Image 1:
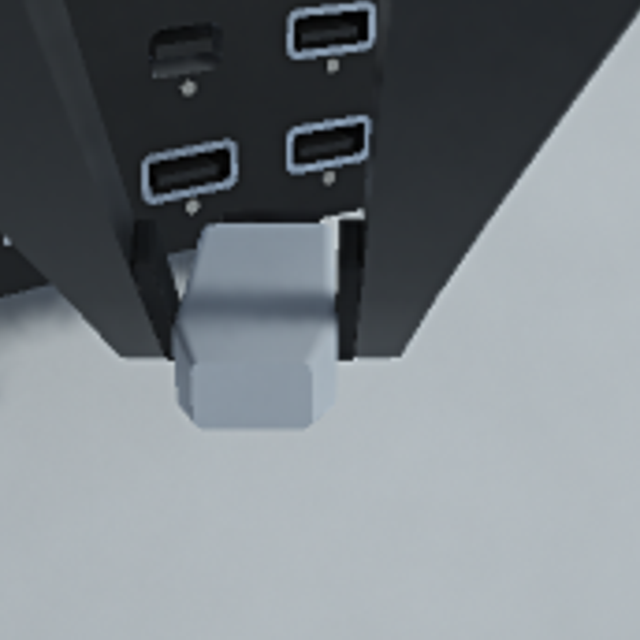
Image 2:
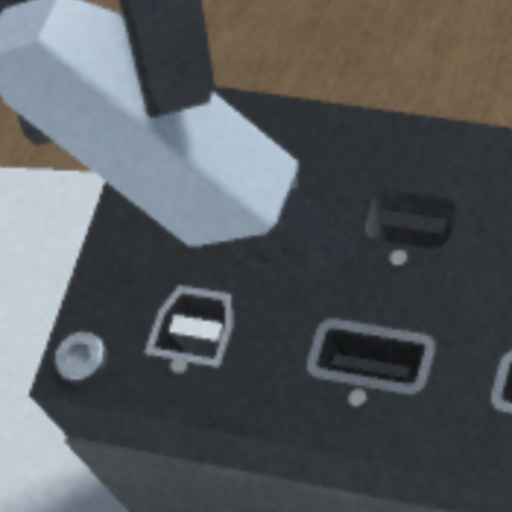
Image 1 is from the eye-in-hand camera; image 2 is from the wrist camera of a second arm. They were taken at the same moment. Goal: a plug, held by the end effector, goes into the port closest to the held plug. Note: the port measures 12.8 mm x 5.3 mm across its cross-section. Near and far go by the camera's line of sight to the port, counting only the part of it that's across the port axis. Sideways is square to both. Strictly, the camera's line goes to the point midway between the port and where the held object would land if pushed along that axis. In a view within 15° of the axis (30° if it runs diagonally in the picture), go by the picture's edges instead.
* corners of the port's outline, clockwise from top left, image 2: (327, 327), (426, 344), (415, 385), (315, 367)
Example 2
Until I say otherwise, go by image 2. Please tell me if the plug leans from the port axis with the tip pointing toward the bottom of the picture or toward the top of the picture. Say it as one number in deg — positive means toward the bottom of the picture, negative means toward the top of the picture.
14.3
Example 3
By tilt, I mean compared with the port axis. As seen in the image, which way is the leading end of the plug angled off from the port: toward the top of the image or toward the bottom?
bottom
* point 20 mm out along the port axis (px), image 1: (256, 221)
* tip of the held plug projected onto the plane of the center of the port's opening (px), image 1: (190, 166)
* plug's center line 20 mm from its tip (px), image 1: (264, 285)
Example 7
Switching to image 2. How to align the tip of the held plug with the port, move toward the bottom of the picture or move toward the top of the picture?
down
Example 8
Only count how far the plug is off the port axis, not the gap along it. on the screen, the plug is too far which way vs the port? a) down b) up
b
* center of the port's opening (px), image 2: (370, 356)
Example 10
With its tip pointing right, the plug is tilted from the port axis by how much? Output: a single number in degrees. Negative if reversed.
27.7
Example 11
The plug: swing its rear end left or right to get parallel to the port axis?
right
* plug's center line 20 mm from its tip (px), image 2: (194, 165)
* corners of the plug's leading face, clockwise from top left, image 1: (223, 210), (319, 210), (319, 244), (224, 244)
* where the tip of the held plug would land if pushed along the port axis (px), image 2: (372, 350)
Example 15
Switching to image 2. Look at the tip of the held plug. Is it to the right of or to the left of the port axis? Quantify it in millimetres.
right, 0.2 mm
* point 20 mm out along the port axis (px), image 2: (326, 285)
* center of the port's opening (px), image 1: (190, 171)
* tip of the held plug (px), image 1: (271, 227)
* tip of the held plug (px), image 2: (318, 264)
